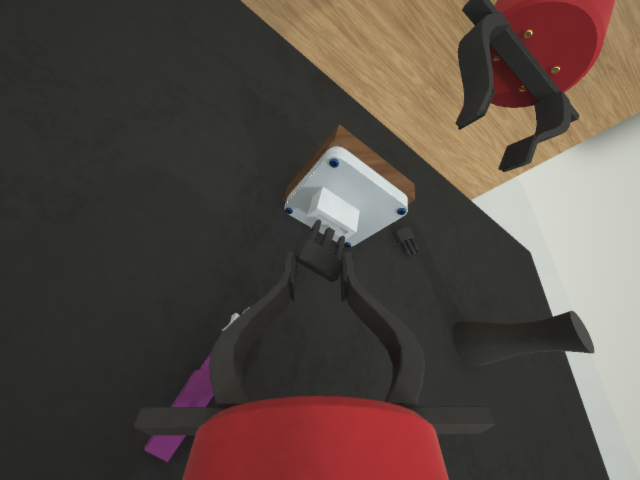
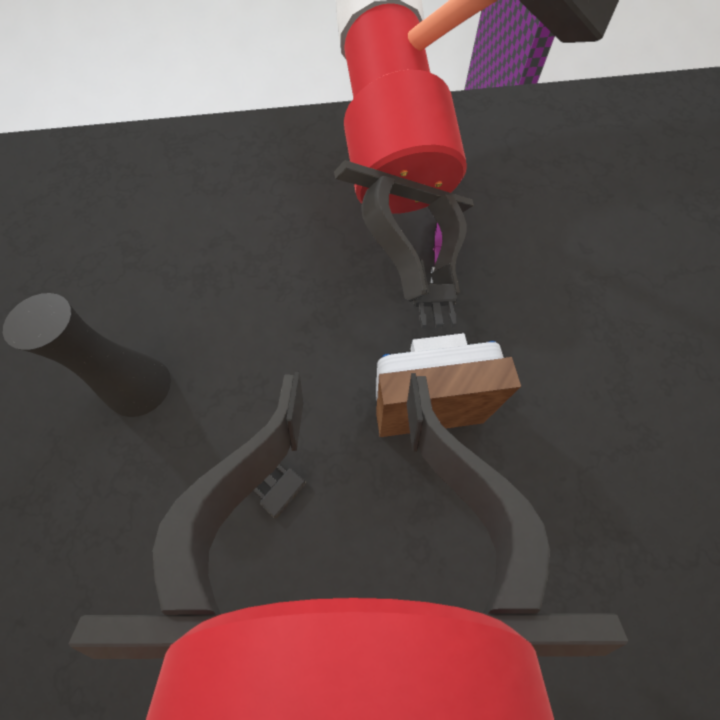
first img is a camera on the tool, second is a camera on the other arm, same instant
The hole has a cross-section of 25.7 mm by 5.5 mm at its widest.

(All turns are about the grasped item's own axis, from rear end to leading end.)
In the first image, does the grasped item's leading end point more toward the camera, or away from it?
away
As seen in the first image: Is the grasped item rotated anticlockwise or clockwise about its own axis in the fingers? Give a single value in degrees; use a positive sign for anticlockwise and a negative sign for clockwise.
-33
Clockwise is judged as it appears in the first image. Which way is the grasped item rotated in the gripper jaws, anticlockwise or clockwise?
clockwise
